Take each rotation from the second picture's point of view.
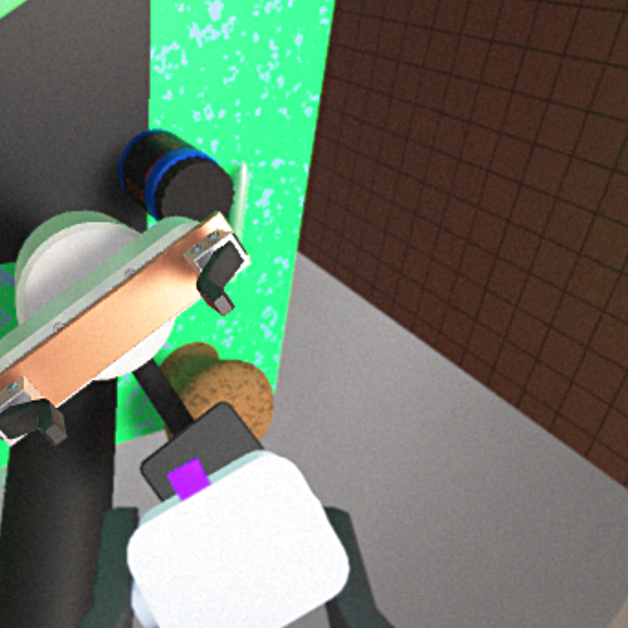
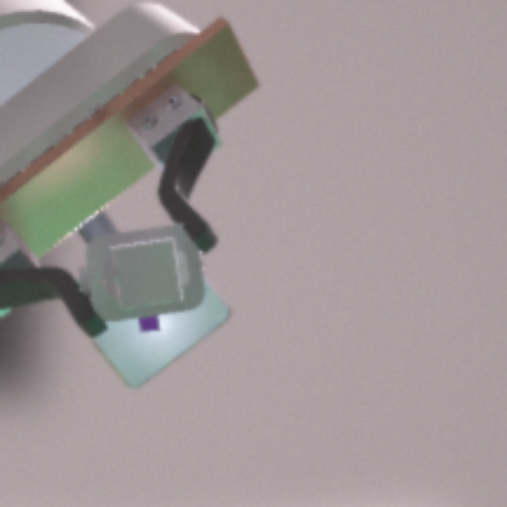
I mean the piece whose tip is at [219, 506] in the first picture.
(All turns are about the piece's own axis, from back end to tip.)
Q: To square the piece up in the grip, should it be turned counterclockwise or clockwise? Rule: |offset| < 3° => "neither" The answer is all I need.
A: counterclockwise

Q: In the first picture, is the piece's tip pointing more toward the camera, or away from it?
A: away
